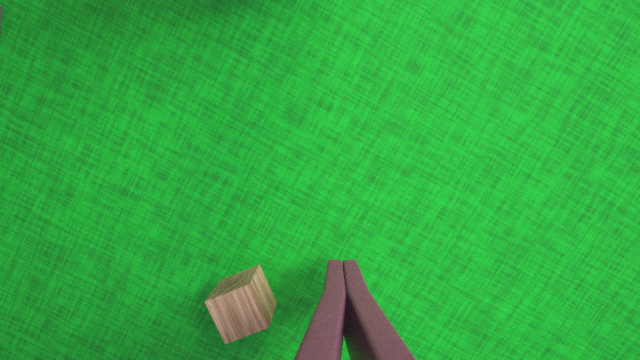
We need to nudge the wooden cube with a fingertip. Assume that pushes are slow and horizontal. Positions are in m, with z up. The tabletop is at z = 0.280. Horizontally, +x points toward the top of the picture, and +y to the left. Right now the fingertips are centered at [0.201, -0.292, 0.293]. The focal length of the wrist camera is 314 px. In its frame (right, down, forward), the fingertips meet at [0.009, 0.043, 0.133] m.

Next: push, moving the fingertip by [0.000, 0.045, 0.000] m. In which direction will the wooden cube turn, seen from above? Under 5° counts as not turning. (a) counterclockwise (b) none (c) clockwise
a
